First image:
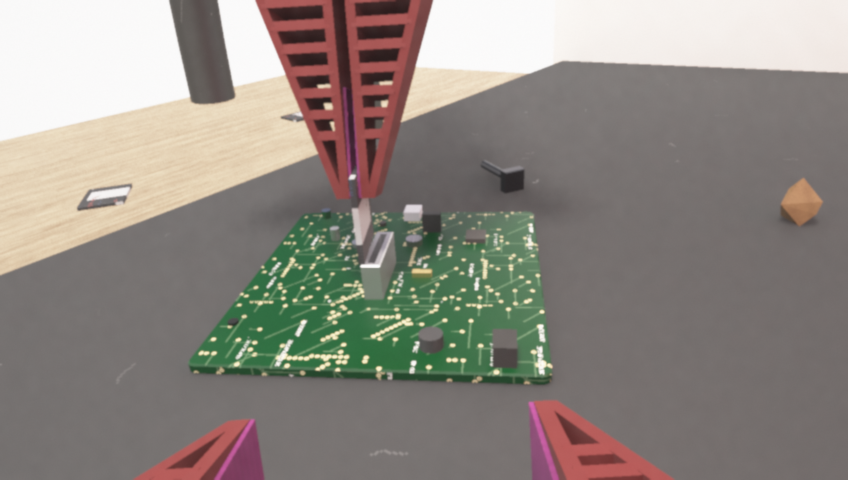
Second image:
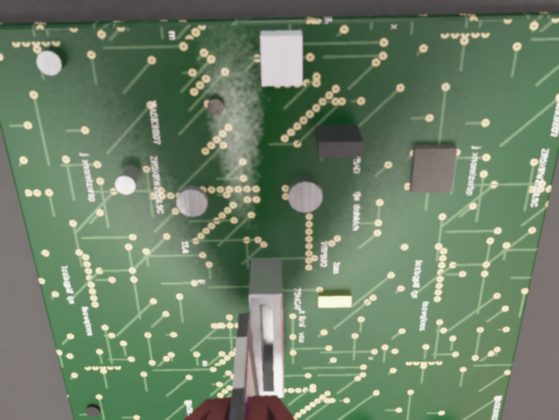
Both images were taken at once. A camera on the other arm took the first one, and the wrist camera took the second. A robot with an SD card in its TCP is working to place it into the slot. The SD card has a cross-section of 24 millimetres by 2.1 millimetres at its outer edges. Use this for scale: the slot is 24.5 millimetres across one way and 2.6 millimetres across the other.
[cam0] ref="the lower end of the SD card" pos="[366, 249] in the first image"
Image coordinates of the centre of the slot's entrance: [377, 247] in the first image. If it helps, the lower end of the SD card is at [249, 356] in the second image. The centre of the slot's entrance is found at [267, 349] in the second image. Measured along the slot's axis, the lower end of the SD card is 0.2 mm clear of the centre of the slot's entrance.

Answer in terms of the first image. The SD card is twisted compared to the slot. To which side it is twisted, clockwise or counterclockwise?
Counterclockwise
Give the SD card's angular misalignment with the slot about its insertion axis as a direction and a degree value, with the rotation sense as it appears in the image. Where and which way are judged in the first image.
anticlockwise 3.7 deg
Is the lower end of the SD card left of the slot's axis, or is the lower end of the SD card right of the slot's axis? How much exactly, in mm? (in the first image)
4.1 mm left
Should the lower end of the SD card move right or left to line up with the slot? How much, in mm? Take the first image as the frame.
4.1 mm right
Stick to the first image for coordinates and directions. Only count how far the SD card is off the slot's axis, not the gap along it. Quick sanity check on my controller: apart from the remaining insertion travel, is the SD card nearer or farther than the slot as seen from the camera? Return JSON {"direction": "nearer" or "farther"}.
{"direction": "nearer"}
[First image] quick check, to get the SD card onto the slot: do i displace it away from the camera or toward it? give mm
away from the camera, 0.6 mm
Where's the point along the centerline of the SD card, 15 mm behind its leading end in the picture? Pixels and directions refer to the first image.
[362, 212]
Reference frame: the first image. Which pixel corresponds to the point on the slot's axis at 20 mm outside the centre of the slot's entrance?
[372, 197]
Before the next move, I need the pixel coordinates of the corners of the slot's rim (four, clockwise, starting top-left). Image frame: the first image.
[380, 233], [387, 233], [374, 263], [367, 263]
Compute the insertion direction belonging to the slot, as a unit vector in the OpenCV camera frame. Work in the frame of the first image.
[0.06, 0.90, 0.43]
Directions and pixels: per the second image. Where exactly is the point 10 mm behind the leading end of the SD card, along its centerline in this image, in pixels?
[247, 390]
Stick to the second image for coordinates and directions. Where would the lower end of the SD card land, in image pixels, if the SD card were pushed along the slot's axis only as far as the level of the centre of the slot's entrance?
[249, 356]
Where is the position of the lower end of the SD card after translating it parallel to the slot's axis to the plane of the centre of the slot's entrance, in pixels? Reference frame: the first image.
[366, 249]
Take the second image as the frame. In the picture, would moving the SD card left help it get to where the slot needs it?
No
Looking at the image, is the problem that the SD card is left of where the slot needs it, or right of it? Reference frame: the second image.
It's left of it.
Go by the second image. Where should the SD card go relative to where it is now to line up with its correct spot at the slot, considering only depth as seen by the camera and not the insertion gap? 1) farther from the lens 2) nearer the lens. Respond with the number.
2
